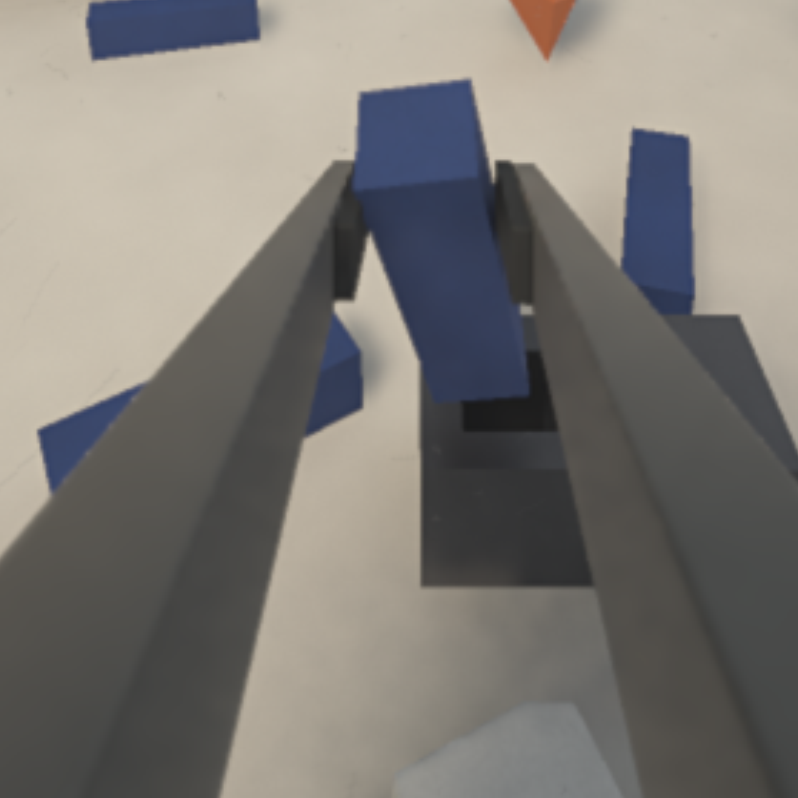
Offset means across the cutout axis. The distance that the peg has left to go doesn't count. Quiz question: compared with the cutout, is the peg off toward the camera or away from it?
Toward it
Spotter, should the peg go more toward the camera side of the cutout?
No
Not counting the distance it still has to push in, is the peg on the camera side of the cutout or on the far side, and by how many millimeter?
On the camera side, 2.3 mm.
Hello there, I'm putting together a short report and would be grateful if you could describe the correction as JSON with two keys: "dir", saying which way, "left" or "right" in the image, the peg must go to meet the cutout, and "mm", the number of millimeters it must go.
{"dir": "right", "mm": 5.0}
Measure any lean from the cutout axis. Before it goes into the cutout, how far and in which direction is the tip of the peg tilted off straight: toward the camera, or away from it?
18° away from the camera
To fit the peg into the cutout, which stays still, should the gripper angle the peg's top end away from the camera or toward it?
Angle the top end 18 degrees away from the camera.
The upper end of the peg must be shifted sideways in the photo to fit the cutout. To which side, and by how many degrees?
Right, 8°
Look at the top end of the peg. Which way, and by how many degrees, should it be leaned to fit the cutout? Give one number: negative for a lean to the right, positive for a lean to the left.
-8°
